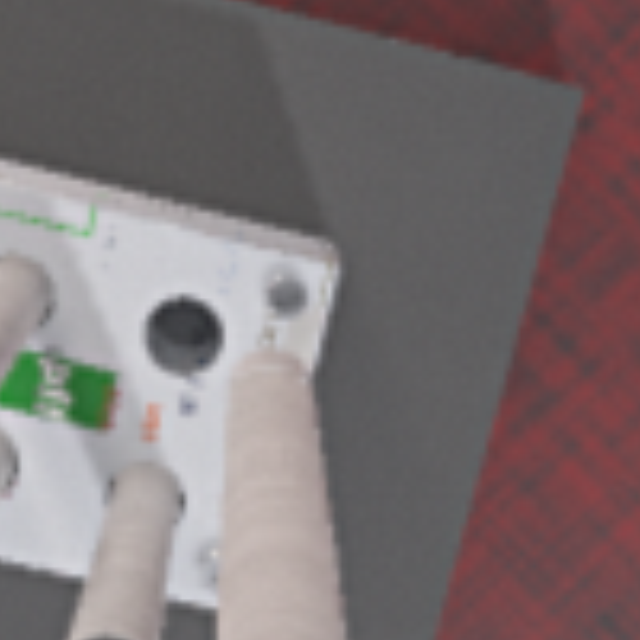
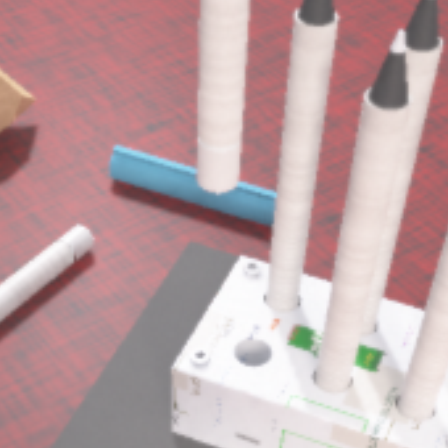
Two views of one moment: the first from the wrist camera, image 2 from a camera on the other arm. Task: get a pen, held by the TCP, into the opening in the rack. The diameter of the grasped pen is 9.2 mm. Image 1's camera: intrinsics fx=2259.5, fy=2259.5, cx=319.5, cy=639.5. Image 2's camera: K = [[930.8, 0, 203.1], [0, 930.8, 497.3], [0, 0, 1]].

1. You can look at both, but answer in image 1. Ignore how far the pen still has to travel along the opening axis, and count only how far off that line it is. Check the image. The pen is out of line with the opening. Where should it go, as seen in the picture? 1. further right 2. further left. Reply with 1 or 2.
2

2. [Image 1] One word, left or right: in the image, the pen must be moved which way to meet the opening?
left

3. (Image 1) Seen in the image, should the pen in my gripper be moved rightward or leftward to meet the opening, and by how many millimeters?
Leftward, 10.9 mm

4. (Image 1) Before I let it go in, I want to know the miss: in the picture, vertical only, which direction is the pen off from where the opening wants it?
Up

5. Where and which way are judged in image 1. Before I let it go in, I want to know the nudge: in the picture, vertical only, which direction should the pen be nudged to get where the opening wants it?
Down

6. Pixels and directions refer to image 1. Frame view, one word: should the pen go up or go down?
down

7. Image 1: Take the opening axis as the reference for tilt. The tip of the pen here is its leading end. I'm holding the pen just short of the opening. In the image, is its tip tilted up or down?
Up

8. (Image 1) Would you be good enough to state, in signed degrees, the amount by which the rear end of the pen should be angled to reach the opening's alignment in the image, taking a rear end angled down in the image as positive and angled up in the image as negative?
-2°

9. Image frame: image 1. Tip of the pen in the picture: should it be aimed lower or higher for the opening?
lower
